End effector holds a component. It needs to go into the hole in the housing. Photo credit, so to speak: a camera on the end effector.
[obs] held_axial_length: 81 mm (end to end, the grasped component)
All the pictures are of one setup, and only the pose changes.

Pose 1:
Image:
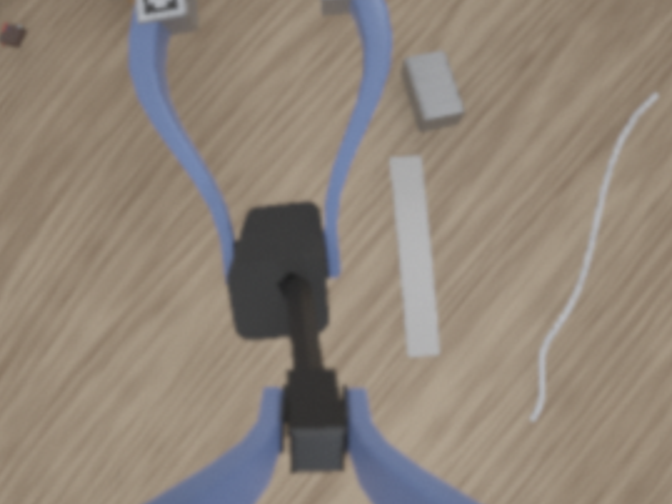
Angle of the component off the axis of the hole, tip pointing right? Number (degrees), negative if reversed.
-4
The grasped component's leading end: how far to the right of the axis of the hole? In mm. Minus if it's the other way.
2
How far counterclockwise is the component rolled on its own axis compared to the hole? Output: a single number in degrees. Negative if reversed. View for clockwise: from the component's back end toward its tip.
-6
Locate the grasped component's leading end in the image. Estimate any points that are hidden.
(298, 287)
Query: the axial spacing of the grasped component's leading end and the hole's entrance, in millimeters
2

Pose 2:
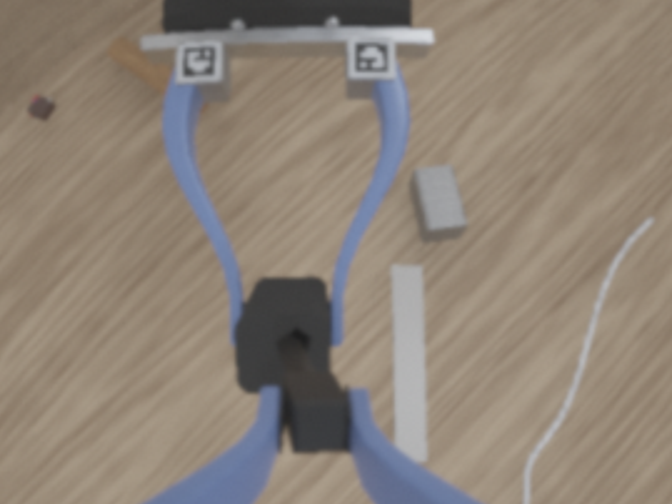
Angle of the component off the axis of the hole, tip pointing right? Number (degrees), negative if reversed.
-6
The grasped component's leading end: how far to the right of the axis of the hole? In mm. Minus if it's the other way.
-3
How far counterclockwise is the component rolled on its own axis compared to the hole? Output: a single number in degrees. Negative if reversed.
-1
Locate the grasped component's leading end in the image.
(288, 345)
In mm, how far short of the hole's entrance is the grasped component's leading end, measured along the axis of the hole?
Can't tell exactly at this size: probably 0 to 12 mm. A closer look would help.

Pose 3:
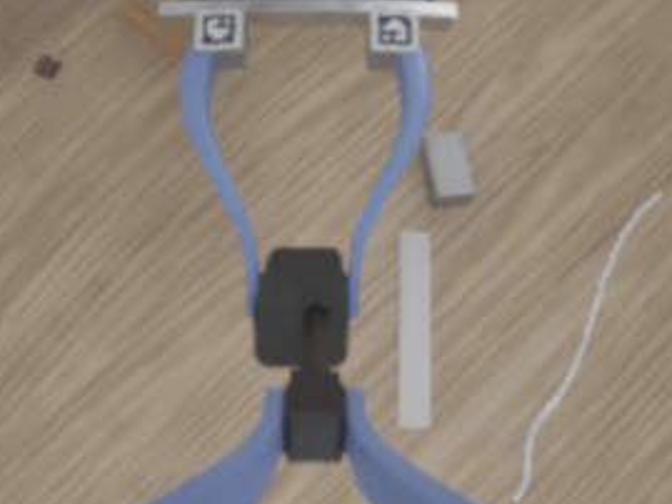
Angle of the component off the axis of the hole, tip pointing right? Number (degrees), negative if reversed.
0
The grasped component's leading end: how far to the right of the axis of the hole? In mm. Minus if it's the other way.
0
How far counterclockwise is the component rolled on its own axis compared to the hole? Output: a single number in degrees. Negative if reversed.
0
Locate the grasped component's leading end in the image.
(315, 320)
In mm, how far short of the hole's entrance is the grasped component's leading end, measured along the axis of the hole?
Can't tell exactly at this size: probably 0 to 14 mm. A closer look would help.

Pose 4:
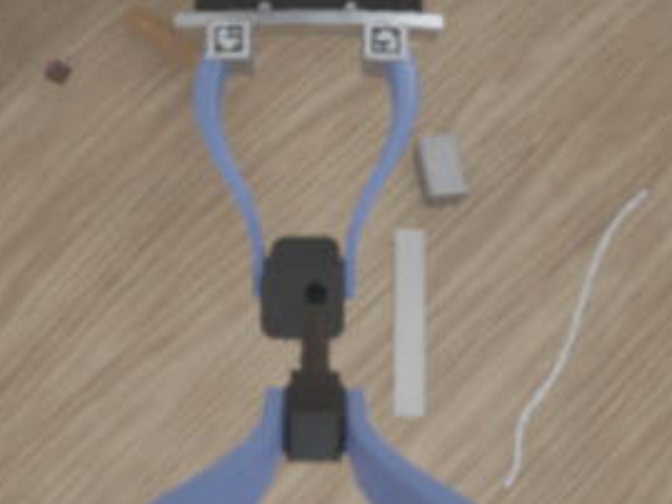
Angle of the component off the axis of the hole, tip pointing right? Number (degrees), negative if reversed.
0
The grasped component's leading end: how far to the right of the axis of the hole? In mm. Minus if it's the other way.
0
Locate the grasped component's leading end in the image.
(315, 320)
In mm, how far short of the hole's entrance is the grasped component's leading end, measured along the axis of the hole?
Can't tell exactly from nearly end-on: probably 18 to 43 mm. A side view would settle it.

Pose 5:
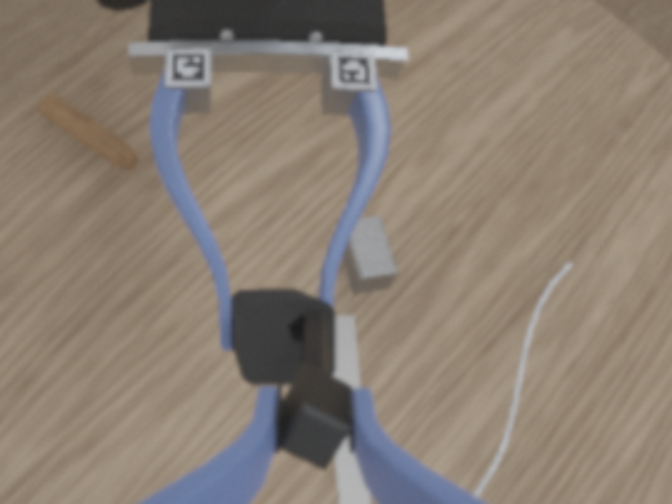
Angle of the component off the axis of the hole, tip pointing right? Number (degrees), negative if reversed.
9
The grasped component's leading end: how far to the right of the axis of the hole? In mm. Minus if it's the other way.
4
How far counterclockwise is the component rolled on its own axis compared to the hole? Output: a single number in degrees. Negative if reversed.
-28
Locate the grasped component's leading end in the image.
(315, 320)
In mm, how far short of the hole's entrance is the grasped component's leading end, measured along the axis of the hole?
Can't tell exactly from nearly end-on: probably 0 to 11 mm. A side view would settle it.

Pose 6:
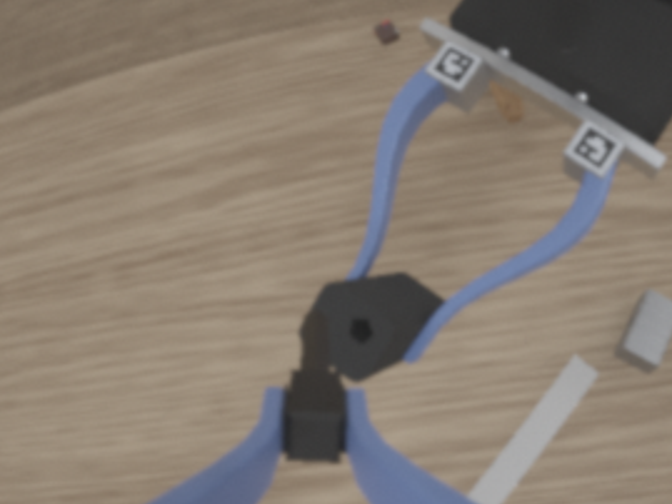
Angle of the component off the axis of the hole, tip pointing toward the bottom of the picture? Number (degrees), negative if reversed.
-17
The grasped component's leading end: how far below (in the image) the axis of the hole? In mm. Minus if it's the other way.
-7
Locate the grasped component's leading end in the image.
(315, 320)
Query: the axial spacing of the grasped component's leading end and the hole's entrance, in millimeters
23

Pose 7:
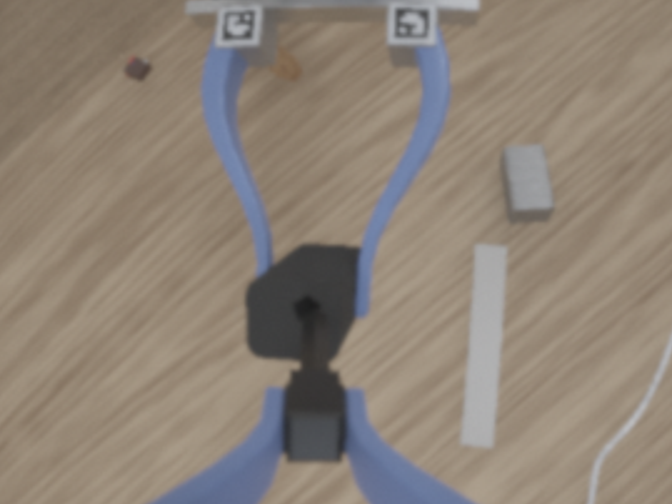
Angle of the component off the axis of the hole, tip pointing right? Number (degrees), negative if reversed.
-11
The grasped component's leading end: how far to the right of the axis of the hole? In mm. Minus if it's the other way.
3
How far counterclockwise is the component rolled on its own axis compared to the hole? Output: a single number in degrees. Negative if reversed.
0
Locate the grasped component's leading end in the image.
(315, 320)
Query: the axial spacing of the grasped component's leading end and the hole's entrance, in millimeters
1

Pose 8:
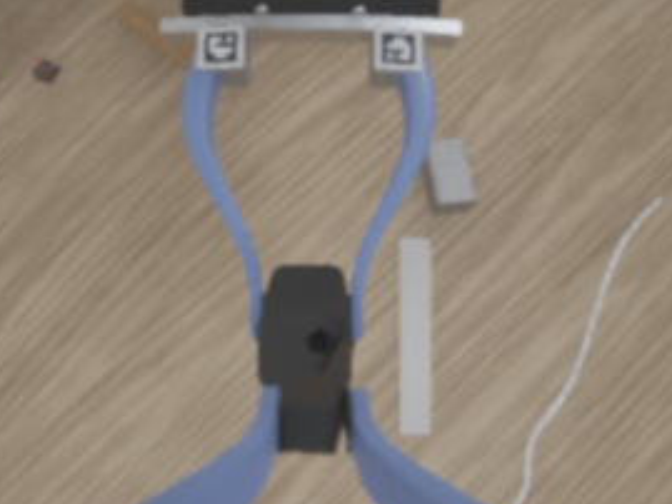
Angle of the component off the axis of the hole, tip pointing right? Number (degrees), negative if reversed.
7
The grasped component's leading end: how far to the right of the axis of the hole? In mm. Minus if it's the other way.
8
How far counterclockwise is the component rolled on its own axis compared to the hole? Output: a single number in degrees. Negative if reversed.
0
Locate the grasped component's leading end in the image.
(344, 344)
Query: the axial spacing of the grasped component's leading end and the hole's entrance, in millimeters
2
